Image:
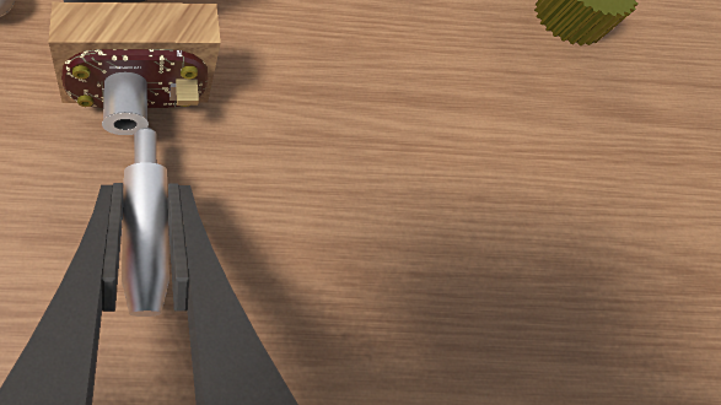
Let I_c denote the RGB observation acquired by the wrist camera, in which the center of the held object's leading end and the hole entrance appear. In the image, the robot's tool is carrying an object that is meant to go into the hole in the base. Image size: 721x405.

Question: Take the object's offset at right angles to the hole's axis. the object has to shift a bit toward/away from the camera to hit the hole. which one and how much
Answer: toward, 2 mm
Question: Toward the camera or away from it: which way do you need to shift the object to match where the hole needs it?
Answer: Toward
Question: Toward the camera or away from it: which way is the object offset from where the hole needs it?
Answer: Away
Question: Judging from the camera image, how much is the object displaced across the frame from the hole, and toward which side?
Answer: 5 mm toward the right
